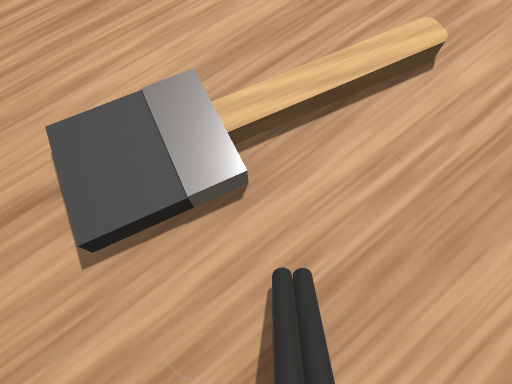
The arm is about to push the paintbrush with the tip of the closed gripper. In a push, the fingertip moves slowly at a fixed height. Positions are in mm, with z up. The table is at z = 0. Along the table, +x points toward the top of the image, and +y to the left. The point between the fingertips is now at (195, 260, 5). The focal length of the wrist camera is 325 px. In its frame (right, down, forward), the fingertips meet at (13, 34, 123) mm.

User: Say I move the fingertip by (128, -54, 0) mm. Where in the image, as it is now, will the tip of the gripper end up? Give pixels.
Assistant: (385, 29)

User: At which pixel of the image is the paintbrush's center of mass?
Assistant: (219, 124)

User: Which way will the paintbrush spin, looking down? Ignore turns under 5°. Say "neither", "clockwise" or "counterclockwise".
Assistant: counterclockwise
